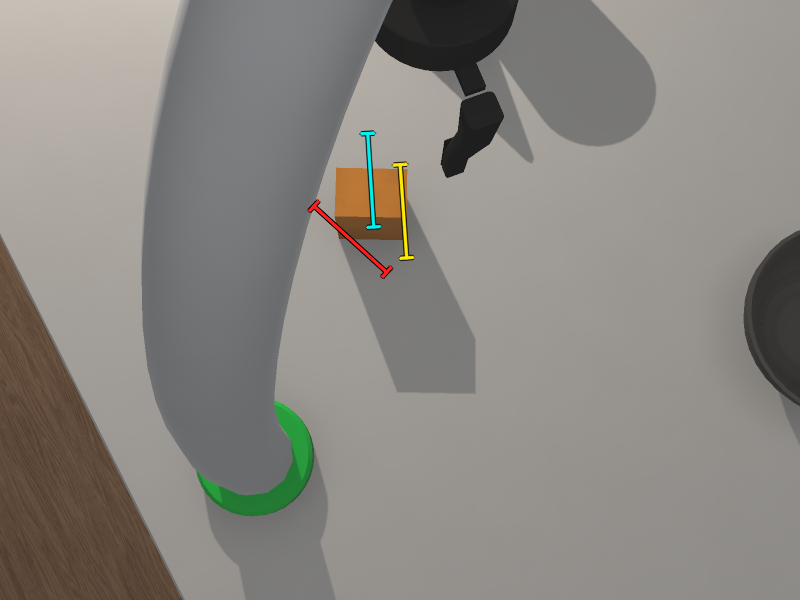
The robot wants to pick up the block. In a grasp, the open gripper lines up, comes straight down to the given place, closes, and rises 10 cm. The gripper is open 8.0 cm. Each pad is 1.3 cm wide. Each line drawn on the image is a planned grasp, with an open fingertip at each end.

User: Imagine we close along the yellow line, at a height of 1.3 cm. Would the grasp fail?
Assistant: No.

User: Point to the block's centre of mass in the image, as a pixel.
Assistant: [371, 205]
